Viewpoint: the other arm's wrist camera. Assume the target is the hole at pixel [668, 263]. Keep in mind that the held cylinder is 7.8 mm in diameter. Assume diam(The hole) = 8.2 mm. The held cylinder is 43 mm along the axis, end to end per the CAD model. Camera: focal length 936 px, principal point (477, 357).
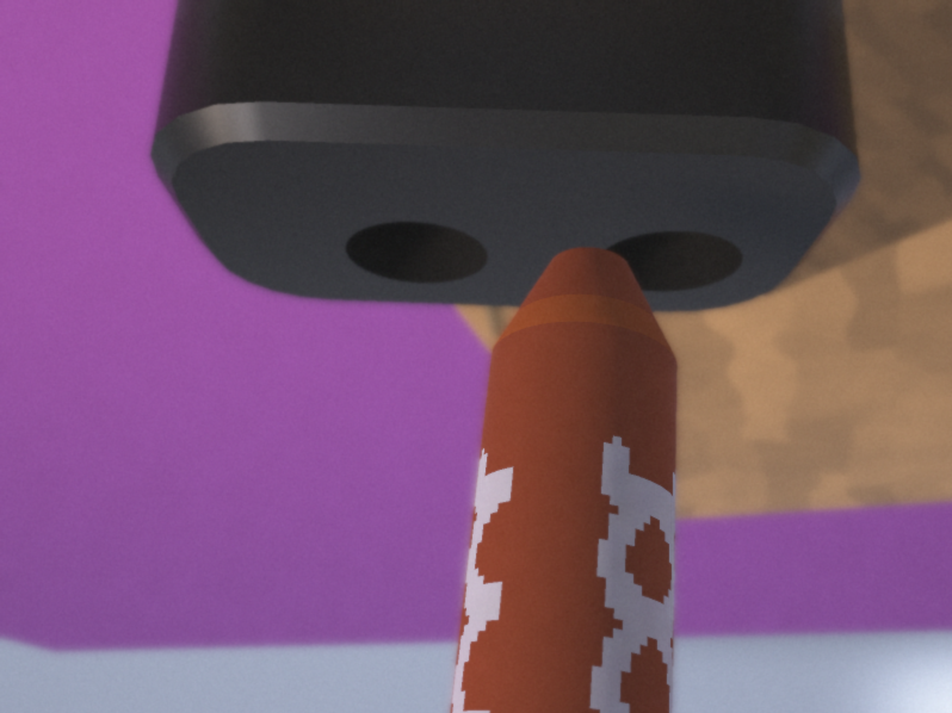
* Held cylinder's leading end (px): (589, 269)
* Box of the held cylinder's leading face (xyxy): [549, 247, 629, 290]
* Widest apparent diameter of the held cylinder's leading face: 80 px
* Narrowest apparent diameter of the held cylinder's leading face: 43 px
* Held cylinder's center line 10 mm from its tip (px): (575, 483)
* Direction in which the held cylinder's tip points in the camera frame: [0.11, -0.89, 0.45]
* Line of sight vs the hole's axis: 65.3°
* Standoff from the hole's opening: 5.7 mm
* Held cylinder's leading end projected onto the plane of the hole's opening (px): (589, 156)
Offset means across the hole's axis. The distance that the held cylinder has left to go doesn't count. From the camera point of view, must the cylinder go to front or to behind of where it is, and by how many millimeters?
To behind, 12.0 mm
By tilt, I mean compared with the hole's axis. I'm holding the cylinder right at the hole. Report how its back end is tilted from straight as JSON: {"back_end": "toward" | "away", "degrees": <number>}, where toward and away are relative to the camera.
{"back_end": "toward", "degrees": 8.3}
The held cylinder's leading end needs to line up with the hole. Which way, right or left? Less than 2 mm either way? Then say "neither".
Right
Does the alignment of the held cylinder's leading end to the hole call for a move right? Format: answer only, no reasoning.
Yes
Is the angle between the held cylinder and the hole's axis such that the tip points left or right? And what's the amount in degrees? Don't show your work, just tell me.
2.6° right
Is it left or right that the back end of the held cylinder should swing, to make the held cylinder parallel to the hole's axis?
Right
